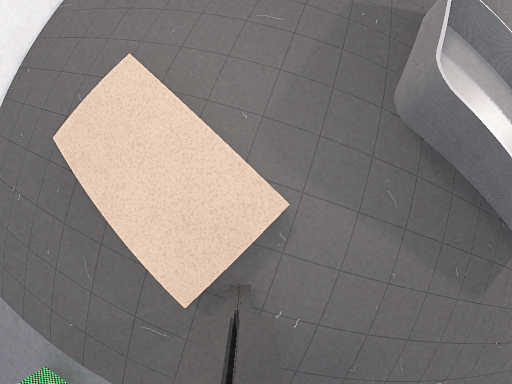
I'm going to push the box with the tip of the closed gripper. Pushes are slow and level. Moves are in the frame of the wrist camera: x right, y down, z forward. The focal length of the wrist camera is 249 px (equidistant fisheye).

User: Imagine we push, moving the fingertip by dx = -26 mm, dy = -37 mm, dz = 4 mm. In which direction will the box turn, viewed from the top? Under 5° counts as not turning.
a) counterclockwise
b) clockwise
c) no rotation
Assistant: c

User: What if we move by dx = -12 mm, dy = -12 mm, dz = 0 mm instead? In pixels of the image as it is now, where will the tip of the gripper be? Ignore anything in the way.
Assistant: (220, 278)
